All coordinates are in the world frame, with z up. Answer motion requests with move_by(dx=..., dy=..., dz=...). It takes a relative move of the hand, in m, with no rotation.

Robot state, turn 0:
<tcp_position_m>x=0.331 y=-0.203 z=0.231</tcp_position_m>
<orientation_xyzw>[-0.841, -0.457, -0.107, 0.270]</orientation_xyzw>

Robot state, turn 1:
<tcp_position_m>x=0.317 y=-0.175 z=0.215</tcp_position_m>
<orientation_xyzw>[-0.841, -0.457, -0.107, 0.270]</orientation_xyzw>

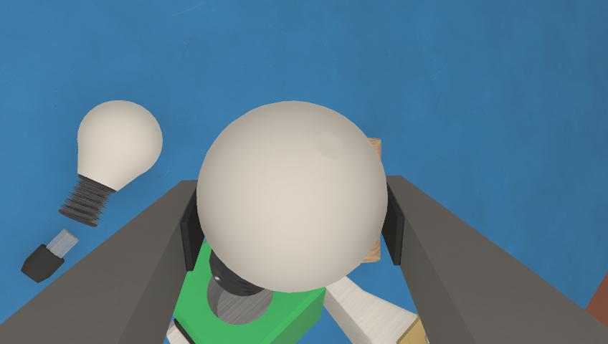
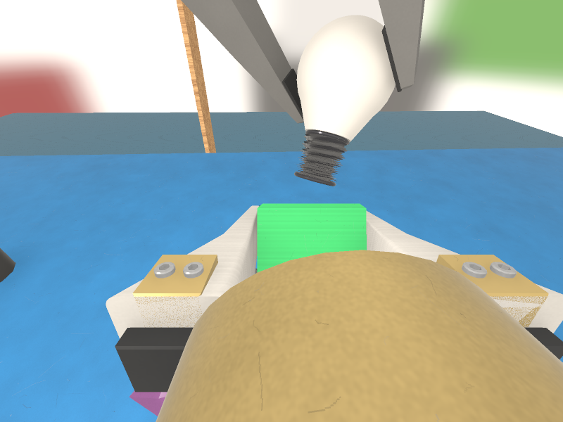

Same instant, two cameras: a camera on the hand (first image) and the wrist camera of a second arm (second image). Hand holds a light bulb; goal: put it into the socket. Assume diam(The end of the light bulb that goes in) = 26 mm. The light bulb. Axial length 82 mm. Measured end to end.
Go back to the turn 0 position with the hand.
move_by(dx=0.014, dy=-0.028, dz=0.016)
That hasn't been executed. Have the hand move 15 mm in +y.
move_by(dx=0.000, dy=0.015, dz=0.000)
